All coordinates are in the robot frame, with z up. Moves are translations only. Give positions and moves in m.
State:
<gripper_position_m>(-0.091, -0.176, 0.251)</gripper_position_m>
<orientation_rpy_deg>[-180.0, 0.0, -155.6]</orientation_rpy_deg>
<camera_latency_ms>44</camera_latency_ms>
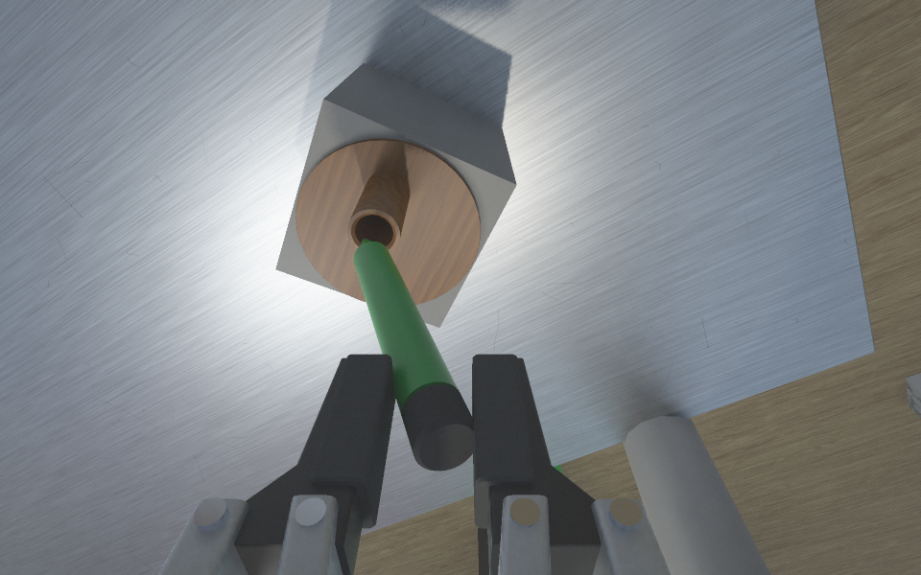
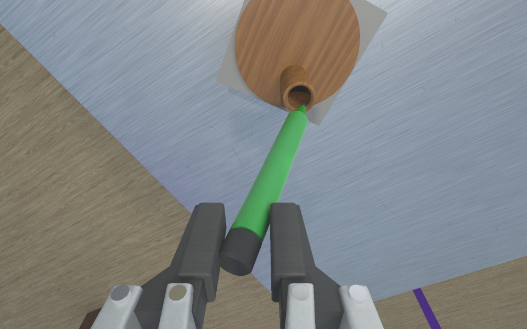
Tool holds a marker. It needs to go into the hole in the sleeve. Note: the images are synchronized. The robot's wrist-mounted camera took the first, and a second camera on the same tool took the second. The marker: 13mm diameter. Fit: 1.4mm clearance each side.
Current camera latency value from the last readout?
44 ms
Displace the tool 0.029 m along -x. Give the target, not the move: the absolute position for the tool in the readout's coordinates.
(-0.120, -0.176, 0.251)
